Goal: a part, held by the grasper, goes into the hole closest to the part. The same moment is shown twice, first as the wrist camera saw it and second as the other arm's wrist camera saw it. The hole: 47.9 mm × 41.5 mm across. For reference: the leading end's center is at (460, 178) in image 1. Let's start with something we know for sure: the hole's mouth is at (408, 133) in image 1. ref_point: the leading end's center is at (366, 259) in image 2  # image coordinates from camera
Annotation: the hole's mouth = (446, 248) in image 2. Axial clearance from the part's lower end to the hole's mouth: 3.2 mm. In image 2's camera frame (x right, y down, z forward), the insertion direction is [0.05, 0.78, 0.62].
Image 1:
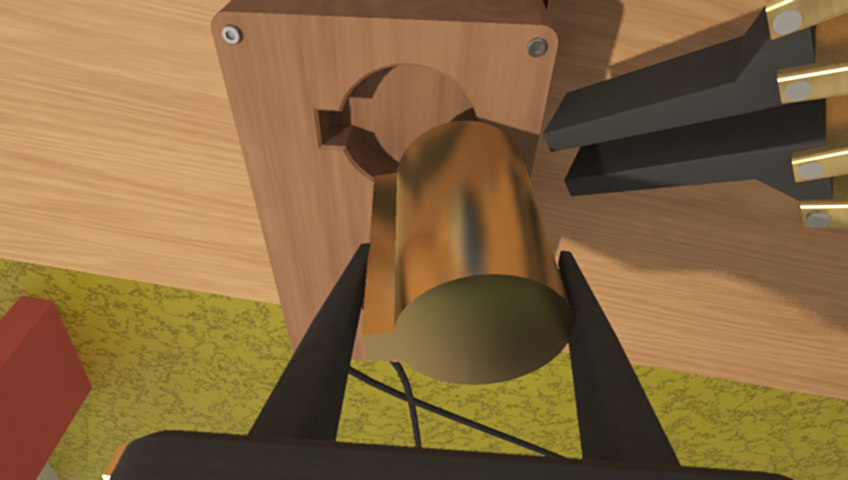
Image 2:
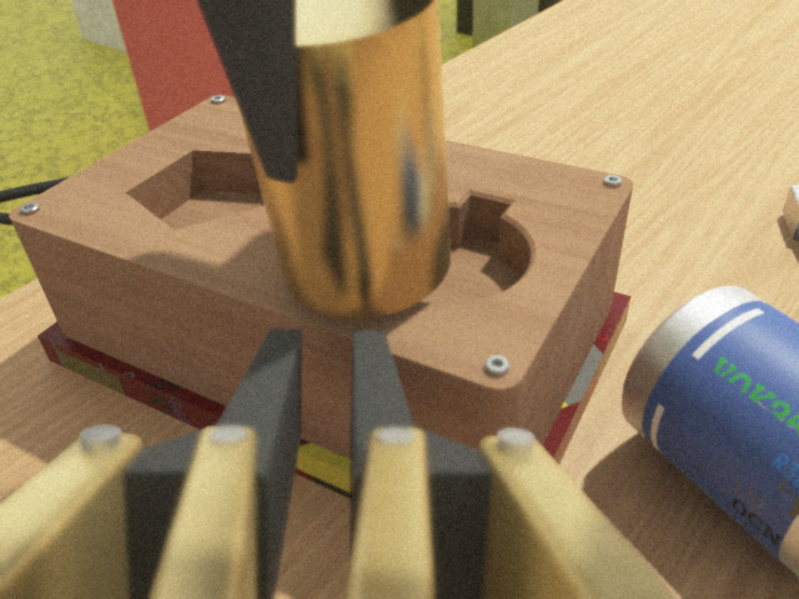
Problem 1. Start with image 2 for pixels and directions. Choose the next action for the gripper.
Tilt the part's rear end 2° to the right and 4° away from the viewer, pivoting on its leading end. Turn it 10° clockwise, as seen from its rear end. Shift the part 19 mm to the right and 8 mm away from the viewer. Then guide it straight in.
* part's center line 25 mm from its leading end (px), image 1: (468, 230)
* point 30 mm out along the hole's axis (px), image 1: (400, 193)
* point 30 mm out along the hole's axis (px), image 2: (445, 136)
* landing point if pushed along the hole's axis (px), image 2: (367, 270)
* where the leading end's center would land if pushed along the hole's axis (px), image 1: (460, 172)
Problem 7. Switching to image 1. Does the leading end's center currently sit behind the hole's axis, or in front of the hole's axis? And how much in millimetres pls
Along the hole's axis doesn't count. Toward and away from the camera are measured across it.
behind, 13 mm
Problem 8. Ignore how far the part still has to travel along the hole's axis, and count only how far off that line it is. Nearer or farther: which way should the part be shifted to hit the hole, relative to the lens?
Nearer
